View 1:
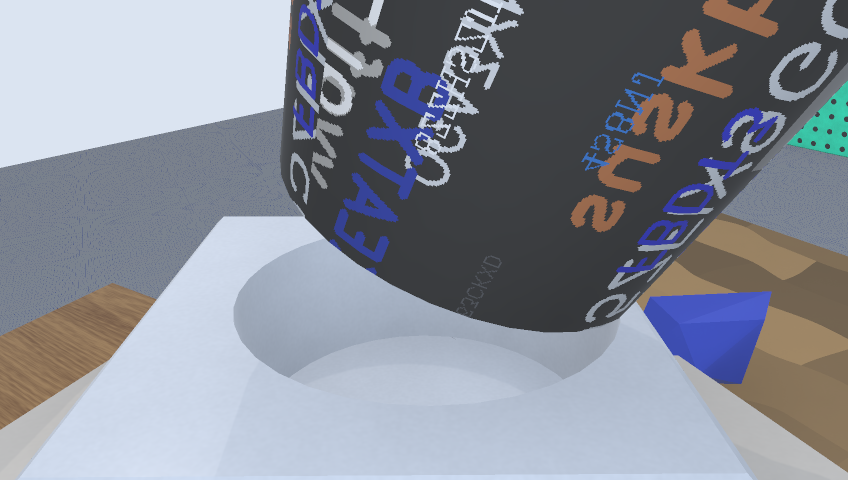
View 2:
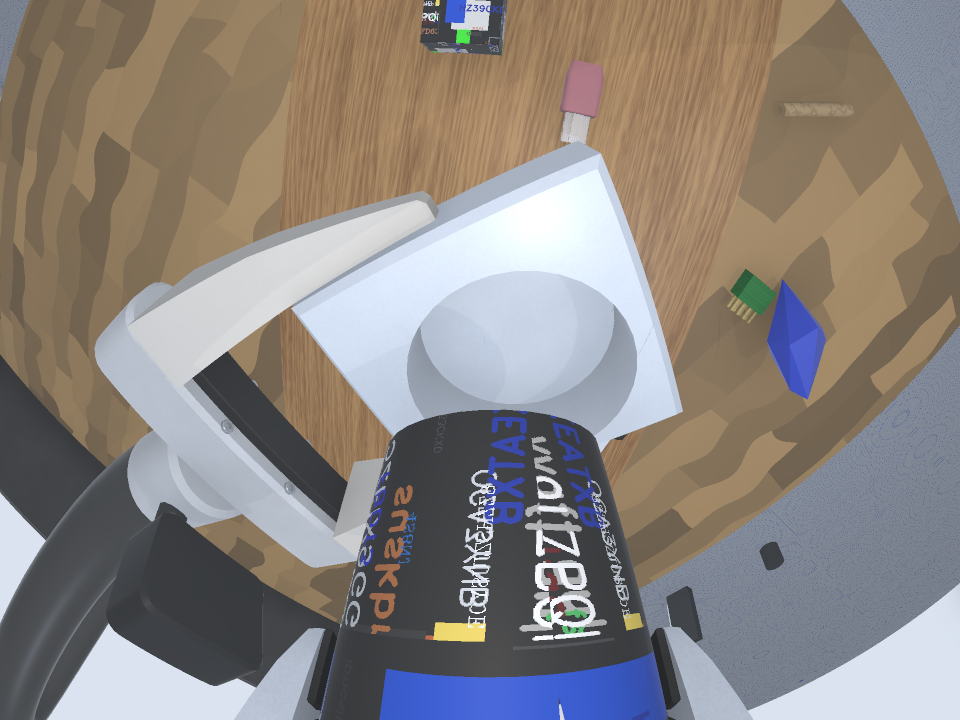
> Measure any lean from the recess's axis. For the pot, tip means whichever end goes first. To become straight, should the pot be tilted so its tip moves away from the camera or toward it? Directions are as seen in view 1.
It should be tilted so its tip moves toward the camera.
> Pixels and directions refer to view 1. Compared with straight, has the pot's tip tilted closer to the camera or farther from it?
Farther from the camera.
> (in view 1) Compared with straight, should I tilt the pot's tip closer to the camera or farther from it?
Closer to the camera.
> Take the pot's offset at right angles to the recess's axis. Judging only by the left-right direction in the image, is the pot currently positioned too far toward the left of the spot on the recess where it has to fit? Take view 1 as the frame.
No
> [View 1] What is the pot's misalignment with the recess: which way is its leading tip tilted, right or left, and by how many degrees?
Left, 20 degrees
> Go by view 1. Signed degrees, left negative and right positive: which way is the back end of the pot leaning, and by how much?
+20°
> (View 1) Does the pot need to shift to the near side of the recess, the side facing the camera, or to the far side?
far
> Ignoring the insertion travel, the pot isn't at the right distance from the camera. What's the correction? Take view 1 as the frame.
Move it farther from the camera.
